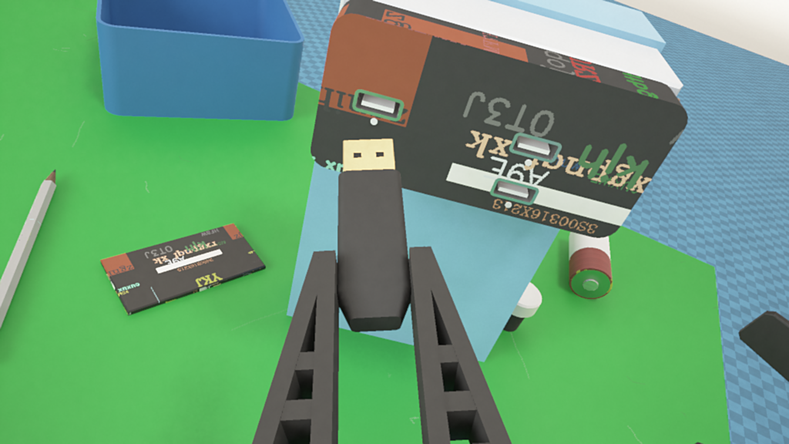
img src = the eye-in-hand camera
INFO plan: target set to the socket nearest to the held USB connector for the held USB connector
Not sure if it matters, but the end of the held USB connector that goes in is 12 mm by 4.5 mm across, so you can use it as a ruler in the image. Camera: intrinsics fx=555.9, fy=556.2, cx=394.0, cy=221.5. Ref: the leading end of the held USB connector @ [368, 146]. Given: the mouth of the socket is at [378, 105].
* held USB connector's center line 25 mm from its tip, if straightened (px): [352, 207]
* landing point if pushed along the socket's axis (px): [382, 92]
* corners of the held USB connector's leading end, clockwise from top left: [343, 139], [392, 138], [392, 152], [344, 154]

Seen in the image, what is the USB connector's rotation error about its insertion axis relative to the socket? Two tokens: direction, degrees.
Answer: anticlockwise 13.4
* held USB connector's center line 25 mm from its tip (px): [371, 222]

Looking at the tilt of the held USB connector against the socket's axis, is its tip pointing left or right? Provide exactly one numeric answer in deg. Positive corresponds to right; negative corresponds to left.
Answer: -11.0

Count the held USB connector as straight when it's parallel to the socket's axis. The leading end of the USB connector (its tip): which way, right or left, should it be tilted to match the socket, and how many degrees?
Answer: Right, 11.0°
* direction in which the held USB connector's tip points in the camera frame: [-0.06, -0.75, 0.66]

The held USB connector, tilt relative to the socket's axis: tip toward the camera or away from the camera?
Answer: toward

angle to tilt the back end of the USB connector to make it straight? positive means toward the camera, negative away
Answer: +7.8°

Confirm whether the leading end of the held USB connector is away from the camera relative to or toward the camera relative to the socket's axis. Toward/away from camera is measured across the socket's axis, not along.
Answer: toward

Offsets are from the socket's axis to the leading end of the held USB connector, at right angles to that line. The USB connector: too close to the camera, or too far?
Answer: Too close
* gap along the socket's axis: 30 mm
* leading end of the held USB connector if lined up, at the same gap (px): [363, 160]
